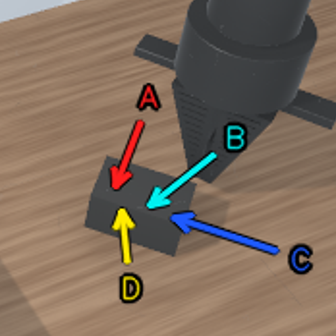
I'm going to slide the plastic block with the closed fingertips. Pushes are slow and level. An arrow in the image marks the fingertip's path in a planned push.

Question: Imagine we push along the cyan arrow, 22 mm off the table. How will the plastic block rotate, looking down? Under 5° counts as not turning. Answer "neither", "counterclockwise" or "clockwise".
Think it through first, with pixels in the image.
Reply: The push goes from (213, 155) to (150, 205).
In the image, it goes mostly left.
The center of mass is at (139, 205). Projected to the push's height, it's at (142, 194).
The push's line passes below the center of mass.
Pushing left, below the center of mass, turns it clockwise.
Answer: clockwise
